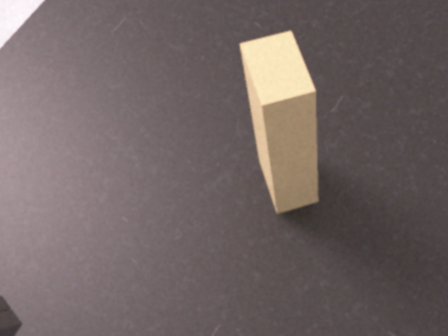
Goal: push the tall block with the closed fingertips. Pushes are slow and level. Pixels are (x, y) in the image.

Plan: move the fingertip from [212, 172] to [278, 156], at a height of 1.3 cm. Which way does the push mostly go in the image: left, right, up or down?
right

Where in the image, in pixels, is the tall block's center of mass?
[283, 131]

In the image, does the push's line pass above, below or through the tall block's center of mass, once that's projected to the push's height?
Above it

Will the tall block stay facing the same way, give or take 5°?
No.
